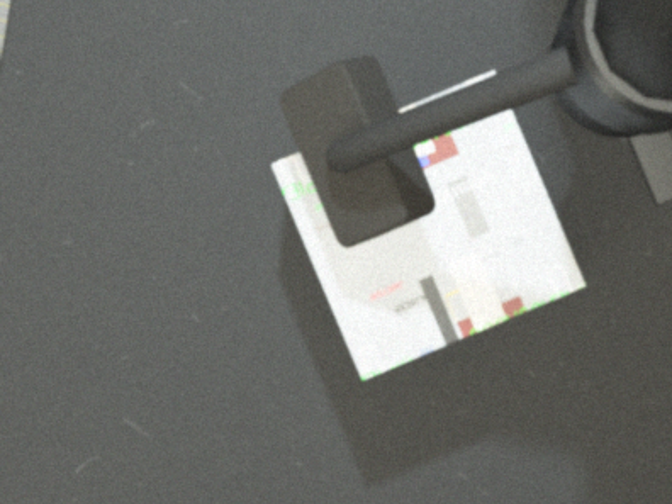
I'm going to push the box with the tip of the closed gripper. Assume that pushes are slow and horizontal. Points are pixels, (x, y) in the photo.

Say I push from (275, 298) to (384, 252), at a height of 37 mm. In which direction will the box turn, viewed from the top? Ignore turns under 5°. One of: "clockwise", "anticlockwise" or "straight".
straight
